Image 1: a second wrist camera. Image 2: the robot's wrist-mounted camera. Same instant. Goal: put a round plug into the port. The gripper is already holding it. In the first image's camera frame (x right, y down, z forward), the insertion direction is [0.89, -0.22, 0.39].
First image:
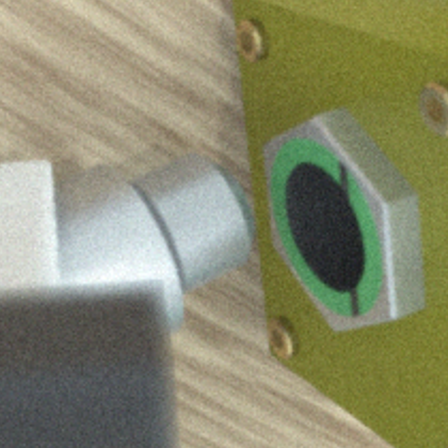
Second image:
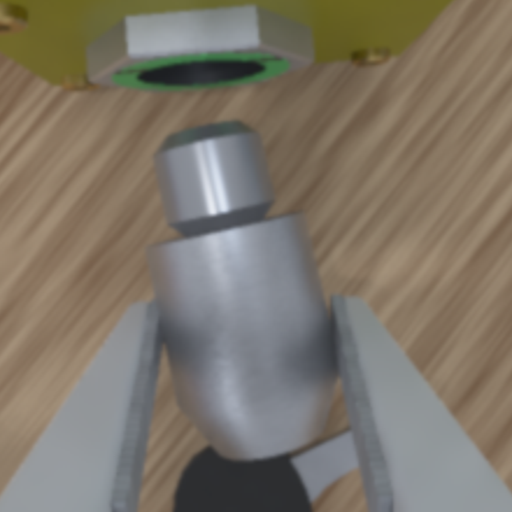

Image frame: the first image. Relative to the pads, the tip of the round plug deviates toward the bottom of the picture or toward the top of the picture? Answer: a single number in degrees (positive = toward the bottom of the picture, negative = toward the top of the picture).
-11
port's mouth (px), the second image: [201, 73]
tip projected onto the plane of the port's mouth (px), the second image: [200, 90]
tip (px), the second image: [203, 129]
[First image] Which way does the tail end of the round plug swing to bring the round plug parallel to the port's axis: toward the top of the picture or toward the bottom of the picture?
up
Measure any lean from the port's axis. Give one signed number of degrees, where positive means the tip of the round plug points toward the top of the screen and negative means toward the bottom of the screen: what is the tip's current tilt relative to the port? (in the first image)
6
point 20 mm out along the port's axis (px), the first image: [179, 278]
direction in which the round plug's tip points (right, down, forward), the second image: [-0.22, -0.97, 0.12]
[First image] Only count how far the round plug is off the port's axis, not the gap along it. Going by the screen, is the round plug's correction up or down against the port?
The correction is down on the screen.
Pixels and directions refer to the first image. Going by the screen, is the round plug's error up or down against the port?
The error is up on the screen.
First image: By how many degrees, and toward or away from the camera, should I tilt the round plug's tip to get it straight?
4 degrees, away from the camera.
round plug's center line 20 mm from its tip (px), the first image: [92, 268]
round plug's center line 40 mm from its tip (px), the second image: [267, 421]
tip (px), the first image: [230, 201]
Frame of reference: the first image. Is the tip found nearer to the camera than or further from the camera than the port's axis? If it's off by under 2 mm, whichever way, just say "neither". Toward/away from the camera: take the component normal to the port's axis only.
further
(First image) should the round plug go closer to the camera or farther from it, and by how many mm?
closer to the camera, 10.1 mm
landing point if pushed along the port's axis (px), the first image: [267, 189]
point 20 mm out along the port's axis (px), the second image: [214, 235]
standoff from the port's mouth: 5.6 mm
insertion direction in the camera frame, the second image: [-0.08, -0.99, 0.13]
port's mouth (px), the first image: [323, 227]
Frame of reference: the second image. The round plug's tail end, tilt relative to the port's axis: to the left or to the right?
right
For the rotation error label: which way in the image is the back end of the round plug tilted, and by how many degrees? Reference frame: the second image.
Right, 8°
